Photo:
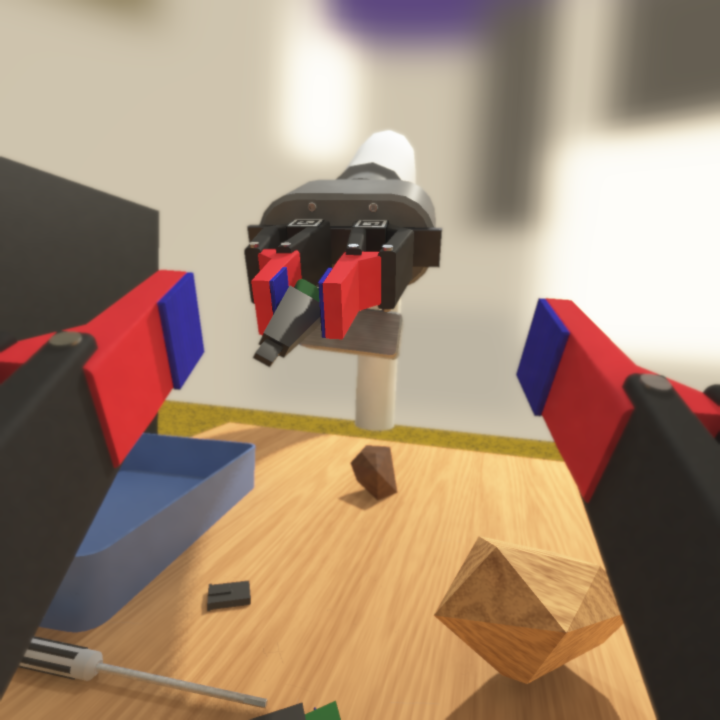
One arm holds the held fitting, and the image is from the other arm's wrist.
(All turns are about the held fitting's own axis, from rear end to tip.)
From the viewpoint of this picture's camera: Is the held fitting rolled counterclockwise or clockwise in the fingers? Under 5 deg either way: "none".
Clockwise
